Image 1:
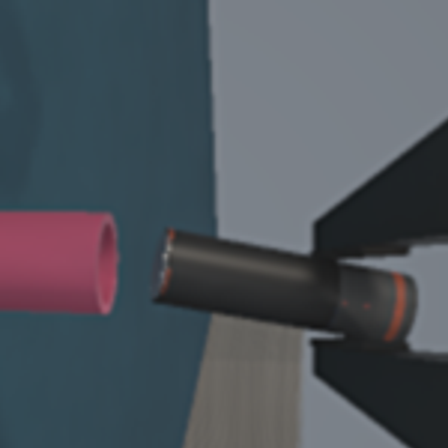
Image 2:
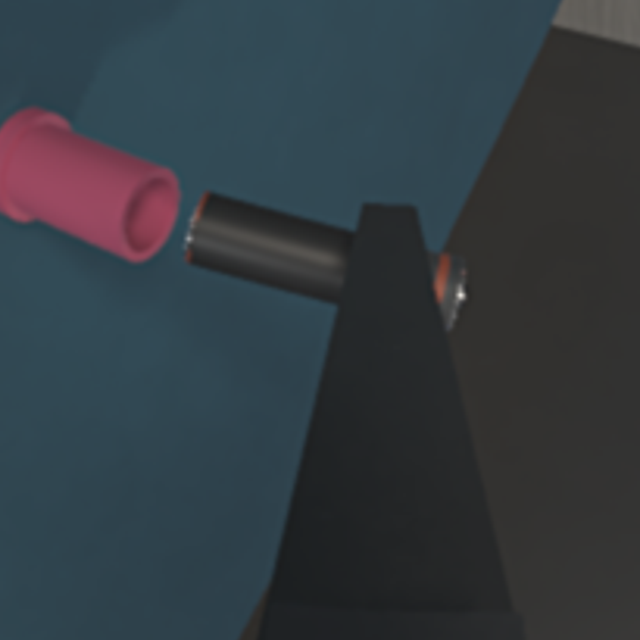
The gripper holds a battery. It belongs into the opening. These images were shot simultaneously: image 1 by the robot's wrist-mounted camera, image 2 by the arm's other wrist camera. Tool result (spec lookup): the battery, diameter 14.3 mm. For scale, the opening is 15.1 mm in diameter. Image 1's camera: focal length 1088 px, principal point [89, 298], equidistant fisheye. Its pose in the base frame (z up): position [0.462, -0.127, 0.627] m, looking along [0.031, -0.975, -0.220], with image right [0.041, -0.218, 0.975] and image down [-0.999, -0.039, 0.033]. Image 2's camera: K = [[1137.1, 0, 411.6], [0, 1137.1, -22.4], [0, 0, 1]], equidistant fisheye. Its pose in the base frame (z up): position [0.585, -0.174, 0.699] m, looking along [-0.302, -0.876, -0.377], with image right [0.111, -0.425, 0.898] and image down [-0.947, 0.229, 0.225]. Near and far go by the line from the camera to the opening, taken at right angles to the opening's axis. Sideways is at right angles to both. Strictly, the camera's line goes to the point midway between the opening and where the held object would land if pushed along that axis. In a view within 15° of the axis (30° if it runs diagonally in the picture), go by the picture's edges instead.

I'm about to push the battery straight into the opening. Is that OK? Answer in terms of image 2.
Not yet. Swing the battery's tail end 6° down in the image and 20° towards the camera, pivoting on its tip. Shift the battery 1 mm down in the image and 1 mm towards the camera. Then push it straight in.
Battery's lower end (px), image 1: [158, 265]
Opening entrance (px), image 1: [107, 263]
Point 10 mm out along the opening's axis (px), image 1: [160, 265]
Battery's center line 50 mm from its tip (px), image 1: [403, 310]
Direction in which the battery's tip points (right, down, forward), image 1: [-0.98, -0.17, -0.12]
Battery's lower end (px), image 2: [195, 226]
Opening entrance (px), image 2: [150, 215]
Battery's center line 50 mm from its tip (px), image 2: [456, 296]
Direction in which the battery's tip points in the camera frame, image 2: [-0.97, -0.25, 0.02]
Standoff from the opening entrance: 9 mm
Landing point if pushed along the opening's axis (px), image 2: [156, 210]
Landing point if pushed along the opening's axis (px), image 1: [109, 263]
